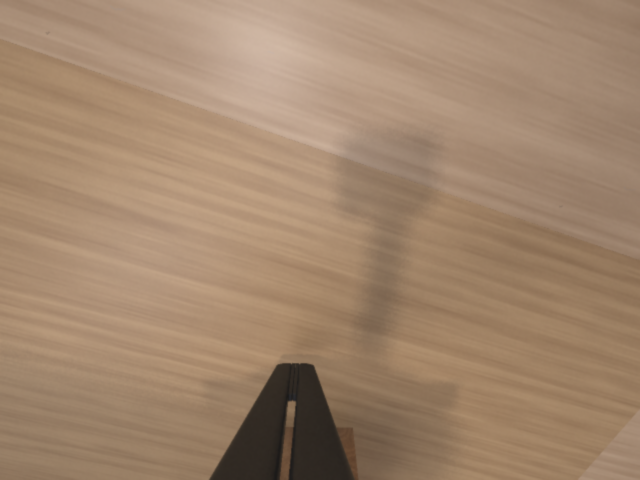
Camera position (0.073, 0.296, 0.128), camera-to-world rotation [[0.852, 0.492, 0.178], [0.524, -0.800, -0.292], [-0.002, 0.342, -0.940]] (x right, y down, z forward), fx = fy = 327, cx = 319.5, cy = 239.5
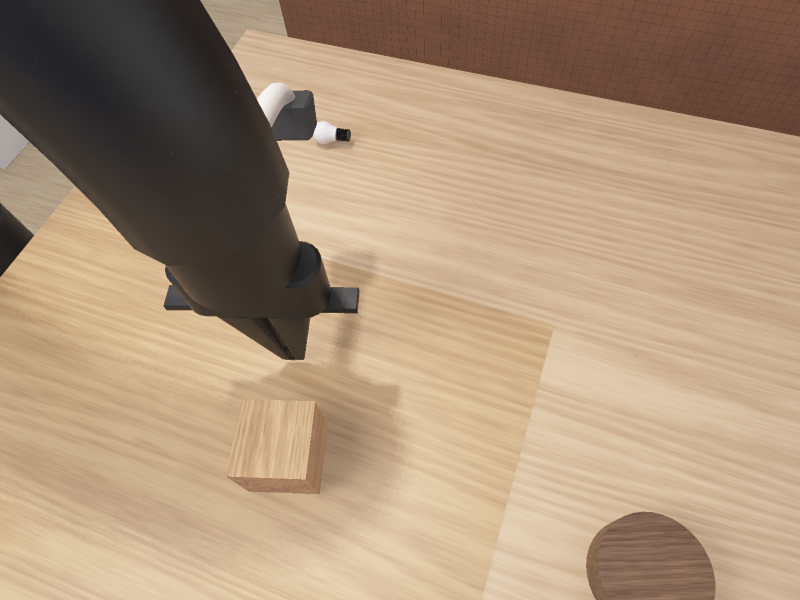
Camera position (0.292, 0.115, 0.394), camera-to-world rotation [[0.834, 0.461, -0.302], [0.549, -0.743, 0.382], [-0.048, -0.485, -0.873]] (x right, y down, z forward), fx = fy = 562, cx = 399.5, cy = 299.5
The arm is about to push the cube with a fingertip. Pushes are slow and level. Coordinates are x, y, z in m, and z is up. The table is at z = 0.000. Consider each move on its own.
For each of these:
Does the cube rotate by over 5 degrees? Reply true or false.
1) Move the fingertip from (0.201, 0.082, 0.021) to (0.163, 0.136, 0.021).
false
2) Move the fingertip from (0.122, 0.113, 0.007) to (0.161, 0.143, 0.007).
false
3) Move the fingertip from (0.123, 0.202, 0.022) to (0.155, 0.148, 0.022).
false
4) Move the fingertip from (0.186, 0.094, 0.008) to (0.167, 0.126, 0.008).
false
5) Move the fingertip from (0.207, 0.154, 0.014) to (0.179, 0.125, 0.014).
true
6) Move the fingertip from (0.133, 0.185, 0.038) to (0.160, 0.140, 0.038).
false
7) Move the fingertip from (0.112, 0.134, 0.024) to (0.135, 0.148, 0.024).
true
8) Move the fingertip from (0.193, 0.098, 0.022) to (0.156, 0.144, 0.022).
false
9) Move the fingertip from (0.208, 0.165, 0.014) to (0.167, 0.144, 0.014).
false
